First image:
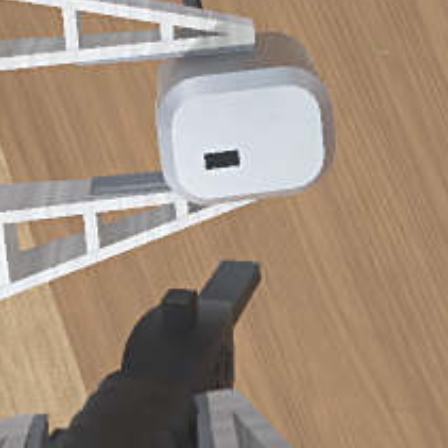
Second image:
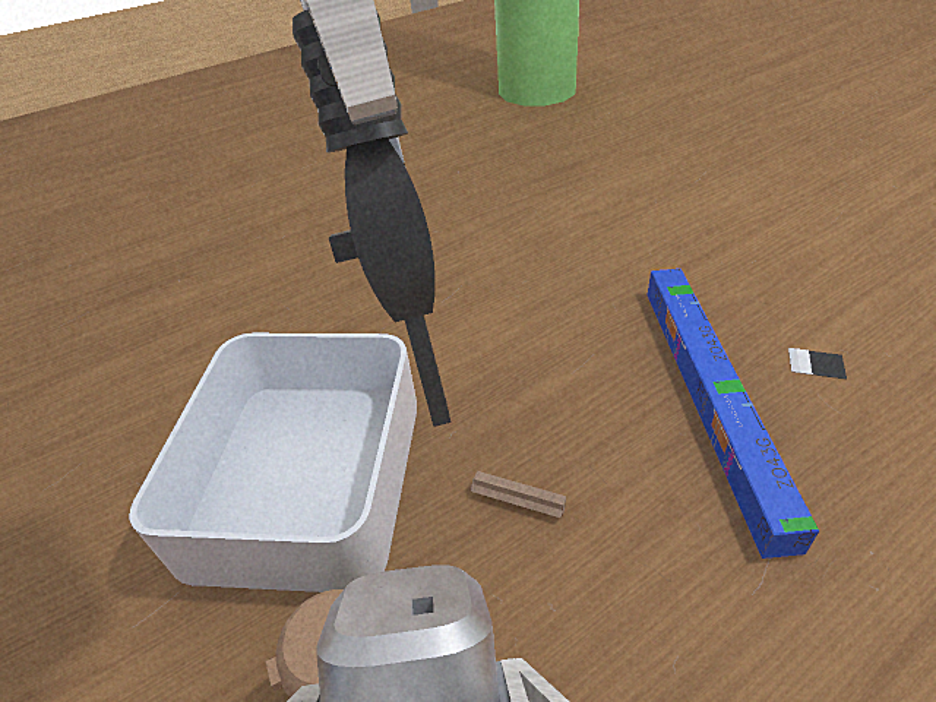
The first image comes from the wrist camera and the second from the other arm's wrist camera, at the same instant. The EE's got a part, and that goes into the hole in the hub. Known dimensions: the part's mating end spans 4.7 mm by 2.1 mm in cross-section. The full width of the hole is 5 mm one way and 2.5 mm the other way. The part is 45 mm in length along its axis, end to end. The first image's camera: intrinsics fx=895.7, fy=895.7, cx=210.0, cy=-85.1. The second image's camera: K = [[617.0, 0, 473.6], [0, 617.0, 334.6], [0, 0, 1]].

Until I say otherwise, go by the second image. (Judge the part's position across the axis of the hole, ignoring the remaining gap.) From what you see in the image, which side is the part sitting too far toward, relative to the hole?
The right

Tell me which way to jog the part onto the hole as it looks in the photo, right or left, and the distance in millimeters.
Left, 4 millimeters

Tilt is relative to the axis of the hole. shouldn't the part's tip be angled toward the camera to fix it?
yes

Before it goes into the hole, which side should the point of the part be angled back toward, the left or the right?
It should be angled back toward the left.

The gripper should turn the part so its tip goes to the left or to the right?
So the tip goes to the left.
